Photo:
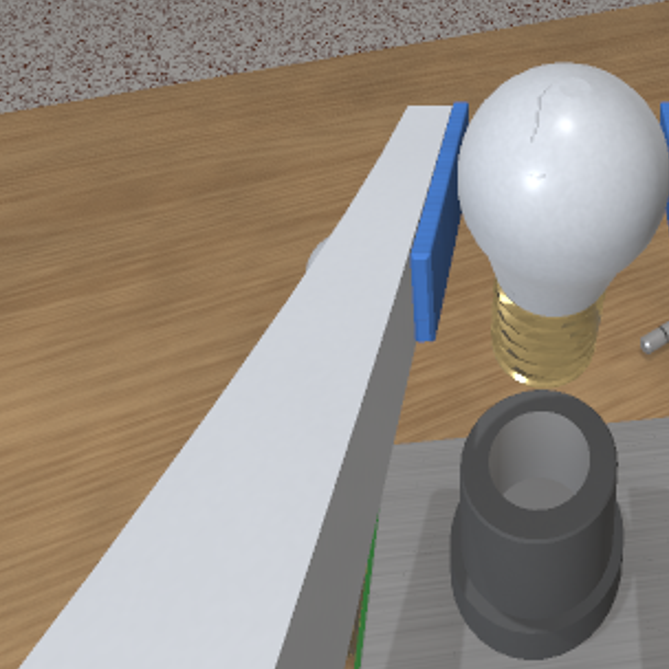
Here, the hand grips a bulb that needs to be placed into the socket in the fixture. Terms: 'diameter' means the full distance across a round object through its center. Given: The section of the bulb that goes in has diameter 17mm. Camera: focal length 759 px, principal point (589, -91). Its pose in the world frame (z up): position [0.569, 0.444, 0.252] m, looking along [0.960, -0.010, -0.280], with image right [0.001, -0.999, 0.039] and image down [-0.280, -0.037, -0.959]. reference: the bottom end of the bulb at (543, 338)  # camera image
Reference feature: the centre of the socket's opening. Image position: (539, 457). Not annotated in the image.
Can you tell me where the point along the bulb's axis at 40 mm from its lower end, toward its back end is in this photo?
(567, 145)
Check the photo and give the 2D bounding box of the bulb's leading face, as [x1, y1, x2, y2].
[494, 294, 591, 387]
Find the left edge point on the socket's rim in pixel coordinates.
(488, 457)
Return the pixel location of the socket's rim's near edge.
(538, 510)
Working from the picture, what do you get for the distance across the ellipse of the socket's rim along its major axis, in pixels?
102 px
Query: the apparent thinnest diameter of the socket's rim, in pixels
97 px
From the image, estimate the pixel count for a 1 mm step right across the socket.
5.5
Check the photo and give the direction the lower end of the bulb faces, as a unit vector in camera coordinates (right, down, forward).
[-0.11, 0.89, 0.44]
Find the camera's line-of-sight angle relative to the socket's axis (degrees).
38°
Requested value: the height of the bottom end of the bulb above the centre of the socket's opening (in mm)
35.5 mm
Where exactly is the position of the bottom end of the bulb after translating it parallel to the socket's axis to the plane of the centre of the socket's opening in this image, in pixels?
(538, 505)
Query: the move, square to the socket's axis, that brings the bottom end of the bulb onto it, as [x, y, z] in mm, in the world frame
[8.3, 0.4, 0.0]
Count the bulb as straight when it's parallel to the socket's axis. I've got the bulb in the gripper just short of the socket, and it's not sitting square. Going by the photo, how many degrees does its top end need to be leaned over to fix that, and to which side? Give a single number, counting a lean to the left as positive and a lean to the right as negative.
4°
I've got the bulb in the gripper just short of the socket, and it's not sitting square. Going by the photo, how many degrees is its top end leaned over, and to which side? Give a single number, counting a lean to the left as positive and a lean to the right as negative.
-4°
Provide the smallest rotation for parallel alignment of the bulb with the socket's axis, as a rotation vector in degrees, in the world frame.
[-4, 10, 0]
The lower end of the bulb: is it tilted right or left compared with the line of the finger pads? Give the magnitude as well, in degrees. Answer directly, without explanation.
left, 5°
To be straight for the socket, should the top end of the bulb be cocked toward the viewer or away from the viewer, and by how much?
Away from the viewer, 10°
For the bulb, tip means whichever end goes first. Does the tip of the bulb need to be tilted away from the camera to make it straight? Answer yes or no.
no
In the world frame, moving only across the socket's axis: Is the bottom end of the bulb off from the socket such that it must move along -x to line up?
no
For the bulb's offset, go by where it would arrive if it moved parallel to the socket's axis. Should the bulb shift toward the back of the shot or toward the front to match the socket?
Toward the back
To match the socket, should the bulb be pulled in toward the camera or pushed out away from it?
Pushed out
